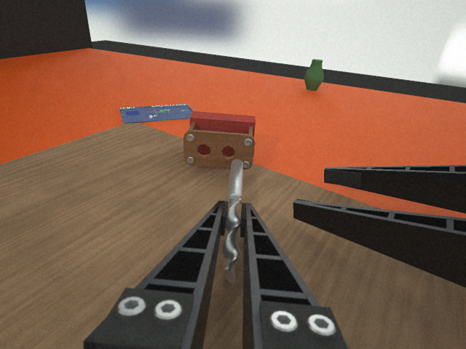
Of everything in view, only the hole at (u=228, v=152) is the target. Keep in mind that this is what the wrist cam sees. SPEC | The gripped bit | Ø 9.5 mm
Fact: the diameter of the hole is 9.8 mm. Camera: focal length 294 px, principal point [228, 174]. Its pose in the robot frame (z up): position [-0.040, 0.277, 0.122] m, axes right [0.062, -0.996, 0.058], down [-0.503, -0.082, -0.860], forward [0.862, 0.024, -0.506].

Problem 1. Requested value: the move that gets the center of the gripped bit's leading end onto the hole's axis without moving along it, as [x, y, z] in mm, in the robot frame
[0.0, 7.8, 7.8]
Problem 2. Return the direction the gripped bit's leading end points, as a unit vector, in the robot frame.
[1.00, 0.01, -0.01]
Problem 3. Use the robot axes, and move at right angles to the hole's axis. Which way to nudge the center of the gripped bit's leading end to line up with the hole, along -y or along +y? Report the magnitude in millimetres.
7.8 mm +y
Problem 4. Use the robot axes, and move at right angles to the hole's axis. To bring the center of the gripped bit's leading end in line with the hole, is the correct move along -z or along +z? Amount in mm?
7.8 mm +z
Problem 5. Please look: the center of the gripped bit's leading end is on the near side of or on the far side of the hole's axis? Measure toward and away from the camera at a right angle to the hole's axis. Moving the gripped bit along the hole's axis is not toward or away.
Far side
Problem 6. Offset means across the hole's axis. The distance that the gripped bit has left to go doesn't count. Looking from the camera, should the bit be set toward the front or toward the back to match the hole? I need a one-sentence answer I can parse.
It should be set toward the front.
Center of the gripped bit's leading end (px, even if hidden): [237, 163]
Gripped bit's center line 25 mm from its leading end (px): [236, 180]
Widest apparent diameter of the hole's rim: 13 px
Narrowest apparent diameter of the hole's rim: 11 px
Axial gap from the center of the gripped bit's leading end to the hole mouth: 3.0 mm
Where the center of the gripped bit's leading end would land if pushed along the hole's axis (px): [237, 162]
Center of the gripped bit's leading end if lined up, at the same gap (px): [227, 154]
